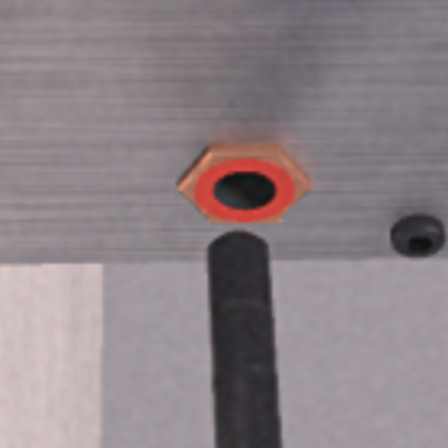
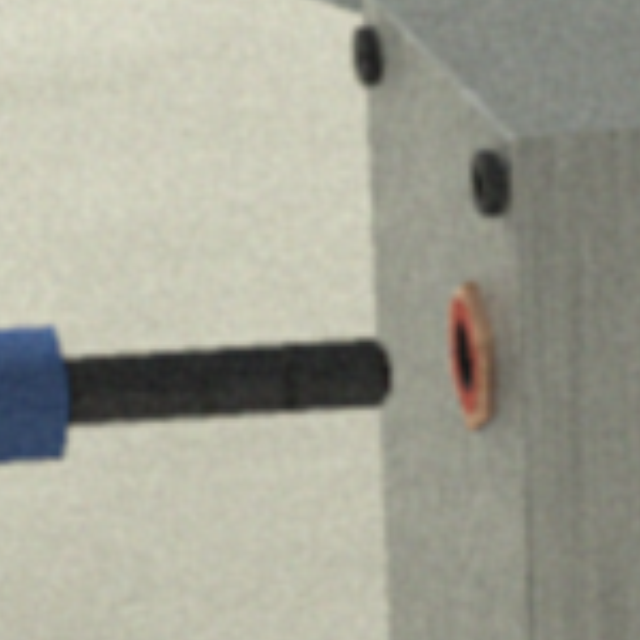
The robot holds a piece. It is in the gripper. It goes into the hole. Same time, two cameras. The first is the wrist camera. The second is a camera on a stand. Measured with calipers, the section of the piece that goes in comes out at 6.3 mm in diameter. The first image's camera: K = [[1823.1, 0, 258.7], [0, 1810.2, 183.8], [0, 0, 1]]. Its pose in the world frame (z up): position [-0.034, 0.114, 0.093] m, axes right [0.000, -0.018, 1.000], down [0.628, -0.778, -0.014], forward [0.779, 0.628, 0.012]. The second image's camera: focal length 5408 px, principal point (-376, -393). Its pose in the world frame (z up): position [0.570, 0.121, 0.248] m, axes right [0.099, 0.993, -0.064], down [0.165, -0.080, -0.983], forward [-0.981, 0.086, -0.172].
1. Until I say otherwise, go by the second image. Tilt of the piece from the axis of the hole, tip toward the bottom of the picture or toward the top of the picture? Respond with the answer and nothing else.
down
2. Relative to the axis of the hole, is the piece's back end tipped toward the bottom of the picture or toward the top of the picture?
up
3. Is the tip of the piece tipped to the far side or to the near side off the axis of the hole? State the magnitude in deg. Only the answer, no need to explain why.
1° to the far side
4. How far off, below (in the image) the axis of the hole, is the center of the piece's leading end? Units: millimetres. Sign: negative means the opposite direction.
1
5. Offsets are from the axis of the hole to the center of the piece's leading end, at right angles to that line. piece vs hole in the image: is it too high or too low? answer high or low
low
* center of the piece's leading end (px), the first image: (237, 243)
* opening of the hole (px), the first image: (244, 190)
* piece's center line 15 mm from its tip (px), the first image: (244, 368)
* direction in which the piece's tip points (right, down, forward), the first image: [-0.05, -0.78, 0.62]
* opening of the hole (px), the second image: (464, 356)
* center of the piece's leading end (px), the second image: (386, 371)
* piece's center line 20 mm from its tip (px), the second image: (166, 385)
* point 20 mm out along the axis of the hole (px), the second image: (245, 377)
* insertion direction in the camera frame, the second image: [0.99, -0.08, 0.09]
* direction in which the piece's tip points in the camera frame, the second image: [0.99, -0.05, 0.10]
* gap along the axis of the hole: 7 mm
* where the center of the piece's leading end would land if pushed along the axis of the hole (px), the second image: (464, 364)
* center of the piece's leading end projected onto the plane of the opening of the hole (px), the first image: (236, 189)
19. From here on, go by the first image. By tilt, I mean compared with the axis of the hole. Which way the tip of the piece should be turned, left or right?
It should be turned to the right.
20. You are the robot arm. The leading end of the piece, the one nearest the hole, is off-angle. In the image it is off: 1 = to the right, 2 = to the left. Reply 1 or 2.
2
